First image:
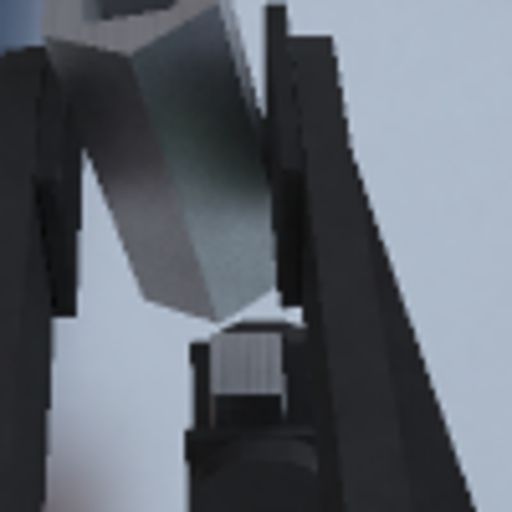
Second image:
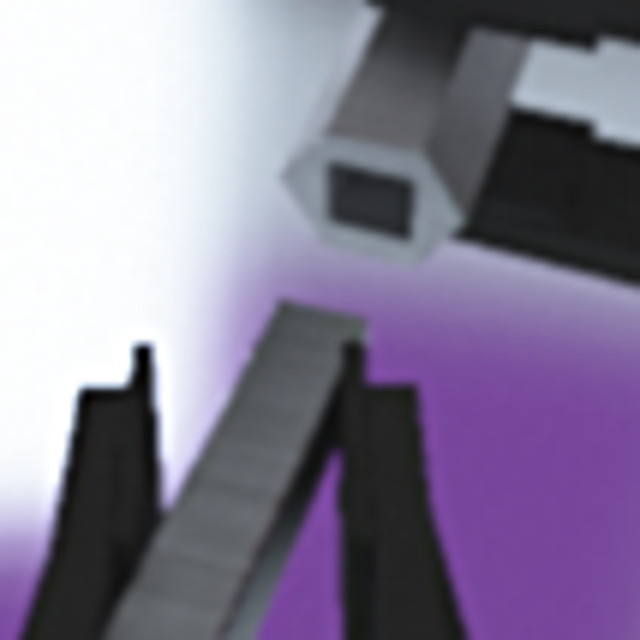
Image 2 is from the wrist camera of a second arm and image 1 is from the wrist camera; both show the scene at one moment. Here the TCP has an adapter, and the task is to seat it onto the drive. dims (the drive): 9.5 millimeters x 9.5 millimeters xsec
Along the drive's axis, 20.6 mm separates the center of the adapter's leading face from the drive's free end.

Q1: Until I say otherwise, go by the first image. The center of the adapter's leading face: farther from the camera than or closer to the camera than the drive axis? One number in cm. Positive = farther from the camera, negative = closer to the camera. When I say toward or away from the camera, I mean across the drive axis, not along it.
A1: 0.09
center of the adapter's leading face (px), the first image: (216, 255)
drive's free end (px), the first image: (246, 363)
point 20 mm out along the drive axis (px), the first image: (244, 263)
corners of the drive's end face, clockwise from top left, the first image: (210, 333), (281, 333), (283, 393), (209, 393)
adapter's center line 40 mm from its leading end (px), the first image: (139, 16)
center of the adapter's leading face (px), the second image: (370, 202)
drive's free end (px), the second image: (321, 343)
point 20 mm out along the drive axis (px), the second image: (375, 231)
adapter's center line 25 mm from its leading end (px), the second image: (433, 55)
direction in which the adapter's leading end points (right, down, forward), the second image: [-0.32, 0.72, -0.61]
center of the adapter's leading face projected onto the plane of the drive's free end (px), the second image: (314, 316)
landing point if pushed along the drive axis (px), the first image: (220, 358)
